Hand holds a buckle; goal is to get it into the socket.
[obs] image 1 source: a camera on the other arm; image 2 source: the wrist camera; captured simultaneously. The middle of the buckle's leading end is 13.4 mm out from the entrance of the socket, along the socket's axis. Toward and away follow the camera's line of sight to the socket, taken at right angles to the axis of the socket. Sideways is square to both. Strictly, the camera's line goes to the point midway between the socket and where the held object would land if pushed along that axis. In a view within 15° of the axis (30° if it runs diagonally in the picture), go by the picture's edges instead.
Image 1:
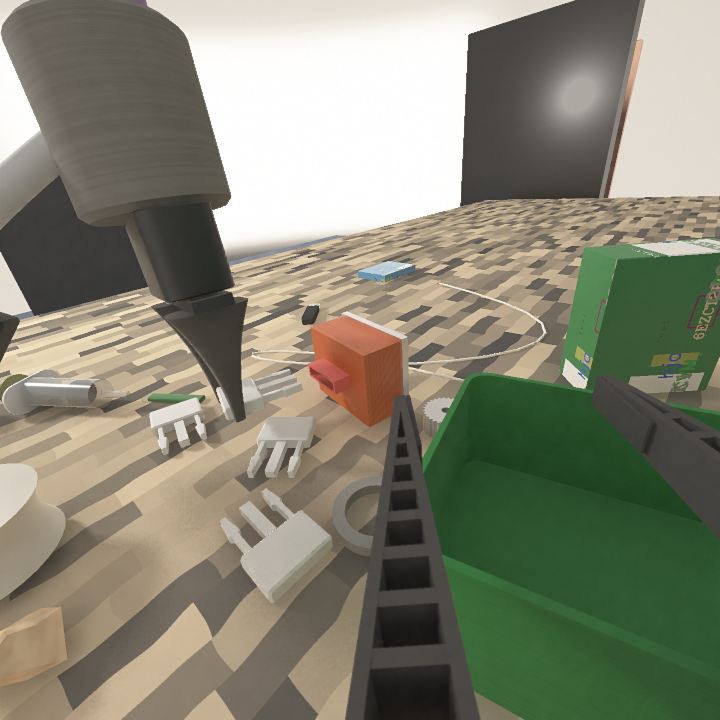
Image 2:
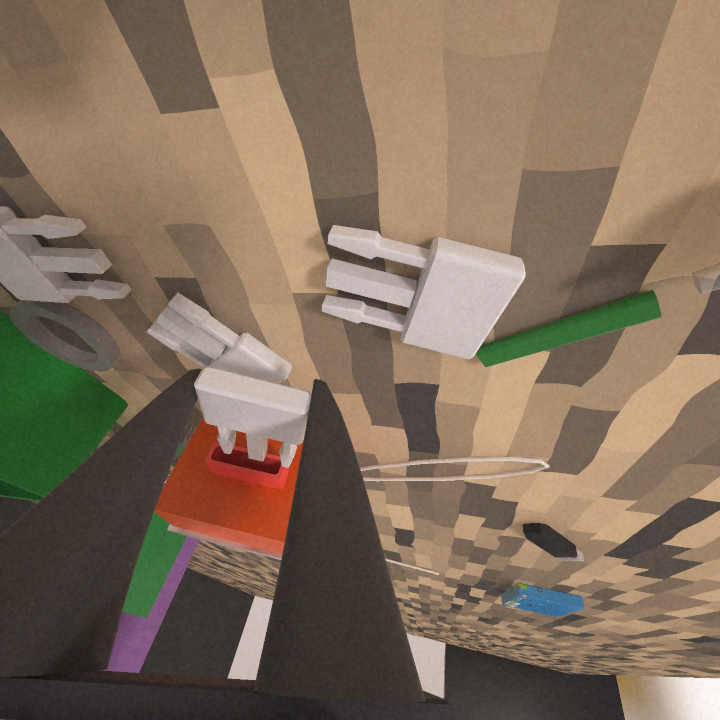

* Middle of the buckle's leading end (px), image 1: (295, 379)
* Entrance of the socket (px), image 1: (321, 378)
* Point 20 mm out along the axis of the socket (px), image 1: (292, 390)
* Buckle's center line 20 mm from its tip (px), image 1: (264, 389)
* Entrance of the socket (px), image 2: (246, 460)
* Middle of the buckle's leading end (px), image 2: (258, 454)
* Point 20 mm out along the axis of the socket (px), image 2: (236, 437)
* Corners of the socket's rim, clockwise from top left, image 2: (216, 445), (282, 460), (277, 475), (209, 459)
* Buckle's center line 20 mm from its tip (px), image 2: (257, 430)
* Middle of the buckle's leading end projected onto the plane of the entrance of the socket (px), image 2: (263, 468)
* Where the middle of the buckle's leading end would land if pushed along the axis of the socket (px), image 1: (314, 371)

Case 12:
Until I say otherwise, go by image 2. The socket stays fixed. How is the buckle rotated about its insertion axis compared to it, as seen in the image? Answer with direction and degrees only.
counterclockwise 3 degrees

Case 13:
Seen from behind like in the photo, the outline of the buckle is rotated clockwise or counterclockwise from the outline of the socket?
counterclockwise

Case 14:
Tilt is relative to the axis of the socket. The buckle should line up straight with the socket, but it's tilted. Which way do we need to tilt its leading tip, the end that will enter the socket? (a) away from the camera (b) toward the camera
b

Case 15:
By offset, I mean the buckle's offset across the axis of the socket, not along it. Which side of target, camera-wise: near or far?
Near.

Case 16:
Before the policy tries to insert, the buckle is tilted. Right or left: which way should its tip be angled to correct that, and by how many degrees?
Right, 6 degrees

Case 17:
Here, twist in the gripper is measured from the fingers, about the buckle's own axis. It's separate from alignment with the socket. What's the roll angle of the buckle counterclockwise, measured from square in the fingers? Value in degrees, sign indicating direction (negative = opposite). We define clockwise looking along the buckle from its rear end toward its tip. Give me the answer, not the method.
-6
